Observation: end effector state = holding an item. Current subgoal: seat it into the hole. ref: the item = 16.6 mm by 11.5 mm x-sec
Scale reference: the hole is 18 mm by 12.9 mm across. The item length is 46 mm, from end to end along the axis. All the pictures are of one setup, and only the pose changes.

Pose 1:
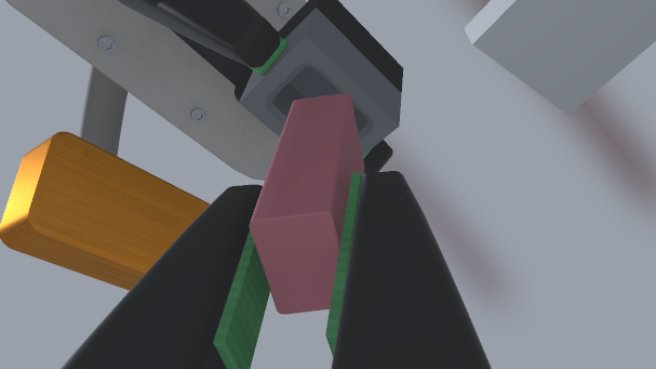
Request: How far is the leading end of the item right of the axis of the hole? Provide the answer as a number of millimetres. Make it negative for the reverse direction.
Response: 2.9
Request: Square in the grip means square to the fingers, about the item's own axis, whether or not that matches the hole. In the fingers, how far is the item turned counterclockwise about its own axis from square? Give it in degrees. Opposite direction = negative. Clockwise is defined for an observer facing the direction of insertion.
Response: 0
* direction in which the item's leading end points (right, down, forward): [-0.04, -0.59, 0.81]

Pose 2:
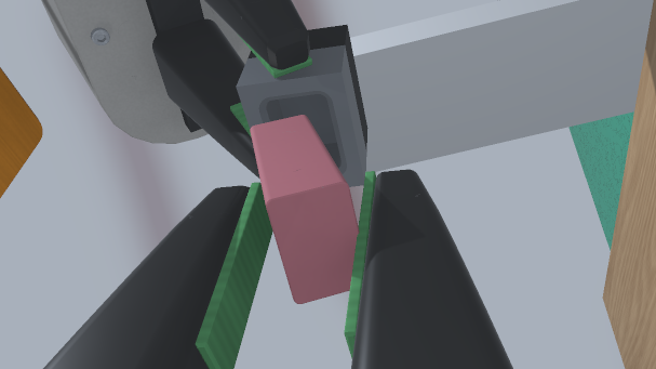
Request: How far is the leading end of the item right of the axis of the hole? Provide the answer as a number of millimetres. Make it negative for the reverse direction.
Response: -2.2
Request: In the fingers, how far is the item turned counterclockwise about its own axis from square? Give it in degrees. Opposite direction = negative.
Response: 3
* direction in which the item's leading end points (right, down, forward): [-0.28, -0.42, 0.86]
